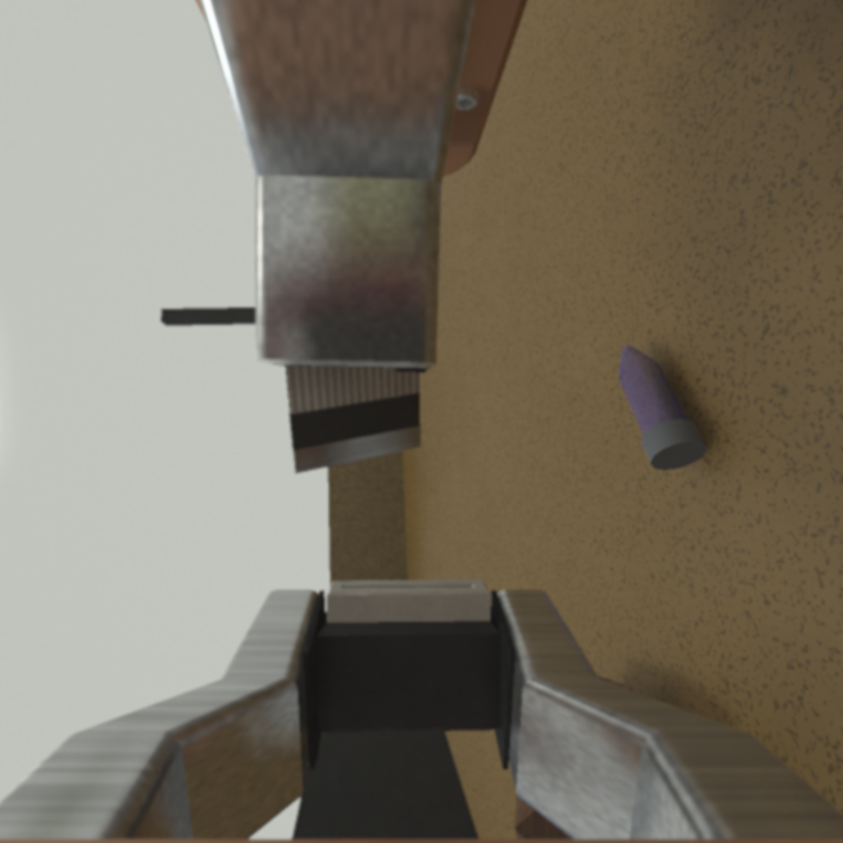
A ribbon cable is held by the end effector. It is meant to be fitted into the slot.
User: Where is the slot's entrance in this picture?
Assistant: (408, 585)
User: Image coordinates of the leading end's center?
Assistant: (360, 458)
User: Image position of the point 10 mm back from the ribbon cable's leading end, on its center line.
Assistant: (357, 402)
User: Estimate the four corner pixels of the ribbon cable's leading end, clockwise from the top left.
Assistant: (296, 471), (417, 445), (419, 447), (297, 473)
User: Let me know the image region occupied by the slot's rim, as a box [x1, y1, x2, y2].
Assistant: [343, 583, 472, 587]
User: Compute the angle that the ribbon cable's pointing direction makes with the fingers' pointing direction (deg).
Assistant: 19°
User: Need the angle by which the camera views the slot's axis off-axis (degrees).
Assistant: 70°
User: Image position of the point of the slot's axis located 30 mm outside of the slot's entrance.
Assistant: (407, 416)
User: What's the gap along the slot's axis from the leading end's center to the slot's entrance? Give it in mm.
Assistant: 23.1 mm
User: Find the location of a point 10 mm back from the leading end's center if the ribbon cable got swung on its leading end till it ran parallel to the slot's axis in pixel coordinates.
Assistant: (360, 399)
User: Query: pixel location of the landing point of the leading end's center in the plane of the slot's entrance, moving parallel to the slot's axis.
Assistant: (361, 596)
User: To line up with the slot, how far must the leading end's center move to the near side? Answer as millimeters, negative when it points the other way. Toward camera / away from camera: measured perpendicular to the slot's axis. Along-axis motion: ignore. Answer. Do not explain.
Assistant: -4.6
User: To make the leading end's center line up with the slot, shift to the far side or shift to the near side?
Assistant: Far side
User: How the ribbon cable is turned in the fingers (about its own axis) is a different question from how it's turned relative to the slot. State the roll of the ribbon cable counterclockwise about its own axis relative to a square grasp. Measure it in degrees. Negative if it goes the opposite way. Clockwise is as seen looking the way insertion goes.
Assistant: 24
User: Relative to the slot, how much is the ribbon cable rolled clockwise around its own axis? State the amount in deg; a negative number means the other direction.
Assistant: -24
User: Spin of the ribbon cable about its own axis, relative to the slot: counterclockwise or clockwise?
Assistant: Counterclockwise
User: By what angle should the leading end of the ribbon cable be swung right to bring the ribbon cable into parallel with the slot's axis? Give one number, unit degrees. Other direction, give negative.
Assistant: -1
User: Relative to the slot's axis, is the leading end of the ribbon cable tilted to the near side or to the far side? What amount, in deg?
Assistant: Far side, 19°
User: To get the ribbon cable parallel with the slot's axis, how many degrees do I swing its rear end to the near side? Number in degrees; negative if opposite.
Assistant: -19
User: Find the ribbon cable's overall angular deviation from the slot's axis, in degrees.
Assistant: 19°
